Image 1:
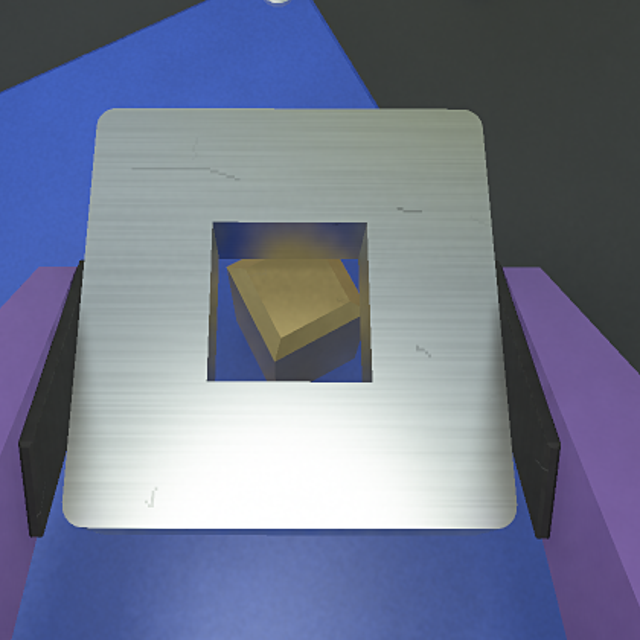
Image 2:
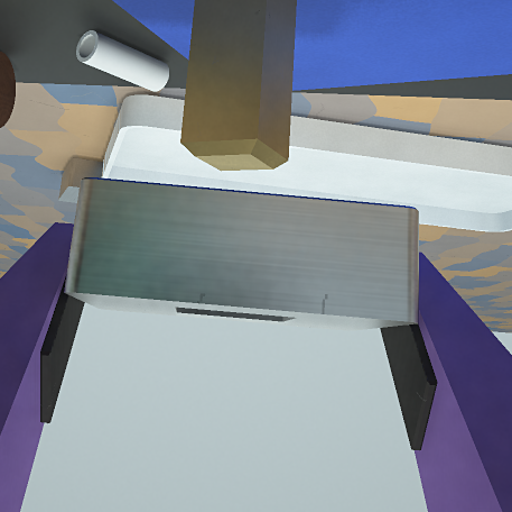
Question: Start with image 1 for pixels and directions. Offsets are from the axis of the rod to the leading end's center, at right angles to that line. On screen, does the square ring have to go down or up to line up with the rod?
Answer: Up

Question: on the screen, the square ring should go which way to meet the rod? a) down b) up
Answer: b

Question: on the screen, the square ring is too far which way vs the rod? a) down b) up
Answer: a

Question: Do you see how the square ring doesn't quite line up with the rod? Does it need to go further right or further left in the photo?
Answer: It needs to go further right.

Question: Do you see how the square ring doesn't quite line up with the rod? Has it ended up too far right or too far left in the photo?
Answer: It's ended up too far left.

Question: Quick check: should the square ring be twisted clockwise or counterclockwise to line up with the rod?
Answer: counterclockwise

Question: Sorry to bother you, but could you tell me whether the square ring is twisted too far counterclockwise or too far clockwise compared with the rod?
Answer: Clockwise

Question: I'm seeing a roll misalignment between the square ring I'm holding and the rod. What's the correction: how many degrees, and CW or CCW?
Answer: 28° CCW
